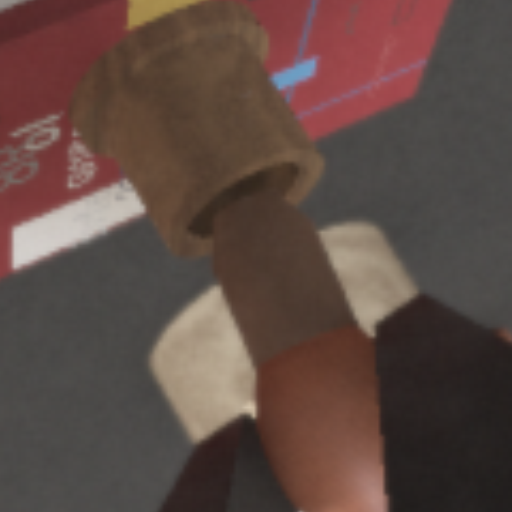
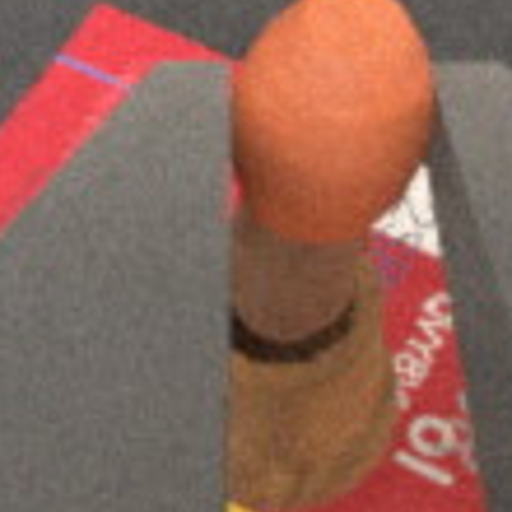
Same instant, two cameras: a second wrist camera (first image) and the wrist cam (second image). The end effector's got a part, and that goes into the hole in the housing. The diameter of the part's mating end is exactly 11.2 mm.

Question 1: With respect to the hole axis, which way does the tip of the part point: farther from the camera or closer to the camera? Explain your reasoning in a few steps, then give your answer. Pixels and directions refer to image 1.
If it were straight, the part would be seen about 69° from end-on
It's seen about 75° from end-on
Its tail end leans 75 - 69 = 6° farther from the camera, so its tip points closer to the camera
Answer: Closer
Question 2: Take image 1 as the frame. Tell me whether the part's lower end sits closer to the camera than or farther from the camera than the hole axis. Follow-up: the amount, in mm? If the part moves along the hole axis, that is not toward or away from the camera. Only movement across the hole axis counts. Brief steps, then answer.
Image 1: tip at (245, 206), hole at (246, 204)
Image 2: tip at (279, 308), hole at (279, 297)
Let g be the gap along the axis, d the offset away from image 1's camera, and s the offset to the right in image 1
s ≈ -0.1 mm
In image 1 it looks 0.1 mm out along the axis: 0.94 g + 0.35 d = 0.1
In image 2 it looks -0.9 mm out along the axis: 0.54 g + 0.83 d + 0.11 s = -0.9
Solving: g = 0.7 mm, d = -1.5 mm
Answer: Closer, 1.5 mm
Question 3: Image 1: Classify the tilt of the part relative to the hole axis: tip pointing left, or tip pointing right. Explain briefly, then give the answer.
Tip at (245, 206)
30 mm back along its center line: (365, 482)
If it were straight, that would be at (401, 459)
The difference has a component of 43.8 px left
At about 10.49 px/mm, that's 43.8 / 10.49 = 4.2 mm
Its tail end leans asin(4.2 / 30) = 8° that way, so its tip points right
Answer: Right
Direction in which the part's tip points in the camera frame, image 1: [-0.39, -0.89, 0.22]
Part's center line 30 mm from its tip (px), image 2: (343, 72)
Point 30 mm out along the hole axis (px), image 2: (284, 79)
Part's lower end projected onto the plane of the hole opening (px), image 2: (278, 312)
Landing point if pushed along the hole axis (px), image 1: (242, 201)
